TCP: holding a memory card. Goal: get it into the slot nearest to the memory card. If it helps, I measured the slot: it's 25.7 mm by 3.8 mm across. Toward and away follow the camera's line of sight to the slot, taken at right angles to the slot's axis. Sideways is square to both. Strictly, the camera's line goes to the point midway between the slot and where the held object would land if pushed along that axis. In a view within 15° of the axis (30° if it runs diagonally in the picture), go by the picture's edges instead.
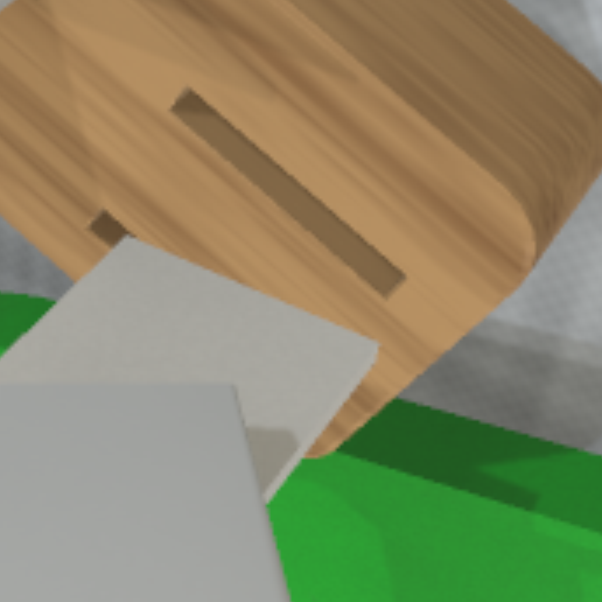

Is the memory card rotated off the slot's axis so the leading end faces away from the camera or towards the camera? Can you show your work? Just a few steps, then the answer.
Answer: If it were straight, the memory card would be seen about 47° from end-on
It's seen about 45° from end-on
Its tail end leans 47 - 45 = 2° towards the camera, so its leading end points away from the camera
=> Away
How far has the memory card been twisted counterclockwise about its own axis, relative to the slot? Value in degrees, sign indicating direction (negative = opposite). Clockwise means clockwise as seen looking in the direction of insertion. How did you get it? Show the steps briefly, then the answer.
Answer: Across its leading end, its midline runs from [127, 243] to [378, 351]
Matched to the slot, that would run from [142, 201] to [356, 390]
So it's rolled about 25° counterclockwise
=> +25
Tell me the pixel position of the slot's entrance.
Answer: [284, 192]
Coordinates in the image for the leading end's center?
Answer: [248, 295]
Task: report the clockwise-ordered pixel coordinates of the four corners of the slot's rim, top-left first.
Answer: [185, 86], [405, 277], [383, 299], [167, 111]
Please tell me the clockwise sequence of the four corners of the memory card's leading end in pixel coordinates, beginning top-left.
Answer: [127, 233], [380, 341], [376, 360], [126, 252]
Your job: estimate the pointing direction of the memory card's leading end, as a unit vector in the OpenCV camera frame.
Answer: [0.54, -0.54, 0.64]
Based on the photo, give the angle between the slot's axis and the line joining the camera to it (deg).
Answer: 44°
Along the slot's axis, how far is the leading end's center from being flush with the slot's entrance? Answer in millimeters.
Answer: 12.1 mm
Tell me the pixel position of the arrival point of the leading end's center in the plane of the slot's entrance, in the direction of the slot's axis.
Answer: [315, 220]
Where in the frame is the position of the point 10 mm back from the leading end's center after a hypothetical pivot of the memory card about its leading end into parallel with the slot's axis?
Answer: [187, 364]
